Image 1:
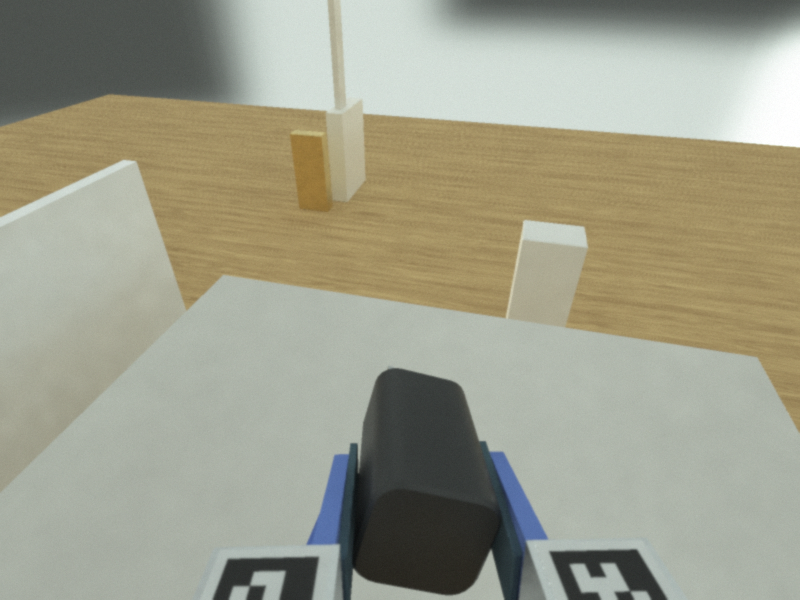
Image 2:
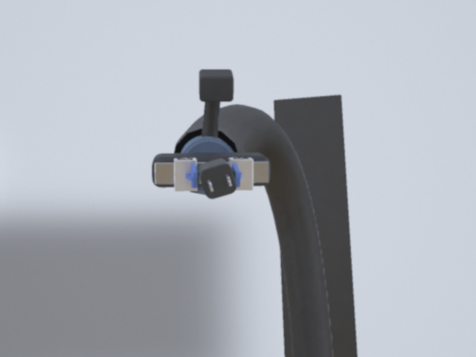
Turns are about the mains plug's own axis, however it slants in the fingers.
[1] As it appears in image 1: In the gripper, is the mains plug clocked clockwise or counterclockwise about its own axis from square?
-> Clockwise

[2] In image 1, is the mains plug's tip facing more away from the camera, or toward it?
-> Away

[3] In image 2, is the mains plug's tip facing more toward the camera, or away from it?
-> Toward

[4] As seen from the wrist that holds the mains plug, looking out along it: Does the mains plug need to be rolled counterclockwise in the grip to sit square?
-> Yes

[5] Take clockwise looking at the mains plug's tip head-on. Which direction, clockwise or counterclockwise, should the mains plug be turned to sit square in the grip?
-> Clockwise

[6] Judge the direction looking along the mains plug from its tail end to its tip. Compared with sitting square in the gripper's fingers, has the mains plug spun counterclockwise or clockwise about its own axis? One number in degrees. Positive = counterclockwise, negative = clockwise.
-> -15.6
